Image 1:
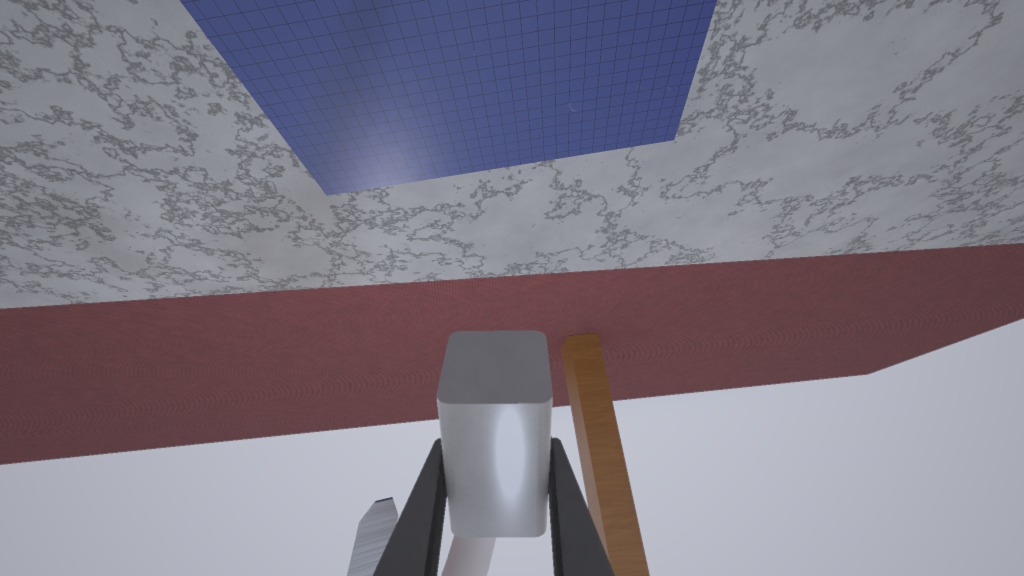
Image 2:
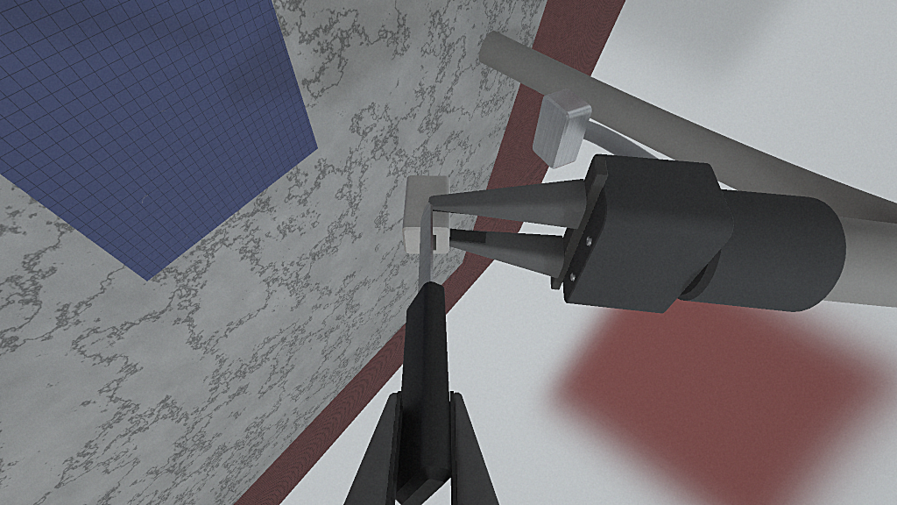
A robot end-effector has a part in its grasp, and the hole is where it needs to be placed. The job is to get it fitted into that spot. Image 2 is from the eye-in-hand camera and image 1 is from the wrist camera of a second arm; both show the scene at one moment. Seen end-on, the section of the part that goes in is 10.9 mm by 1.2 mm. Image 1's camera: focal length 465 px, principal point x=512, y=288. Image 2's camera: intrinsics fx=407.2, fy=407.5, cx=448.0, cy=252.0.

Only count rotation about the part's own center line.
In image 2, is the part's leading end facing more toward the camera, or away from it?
away
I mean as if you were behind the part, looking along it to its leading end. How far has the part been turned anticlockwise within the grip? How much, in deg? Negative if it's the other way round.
-29
